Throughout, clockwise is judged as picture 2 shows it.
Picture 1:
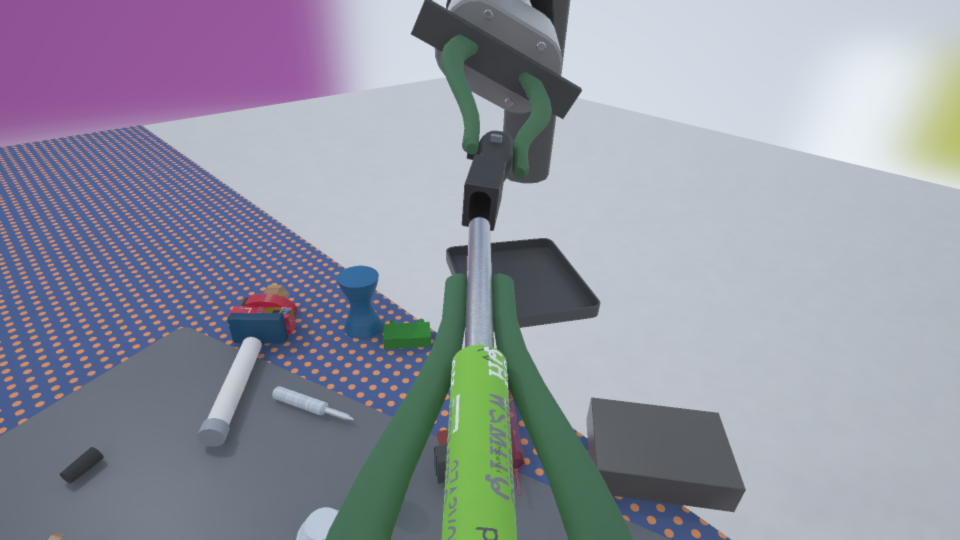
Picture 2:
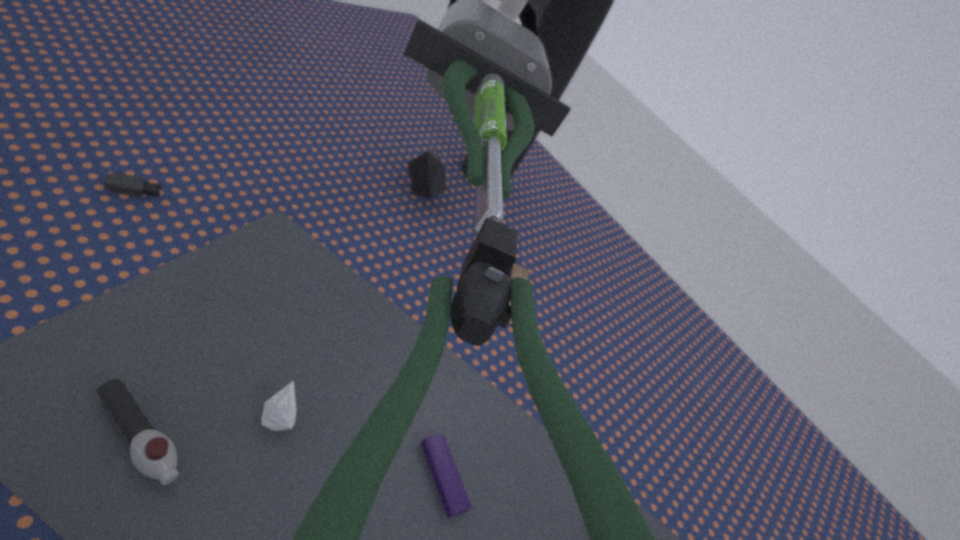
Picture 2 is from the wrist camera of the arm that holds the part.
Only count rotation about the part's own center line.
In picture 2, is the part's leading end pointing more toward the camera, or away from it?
away
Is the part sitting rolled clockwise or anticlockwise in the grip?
clockwise
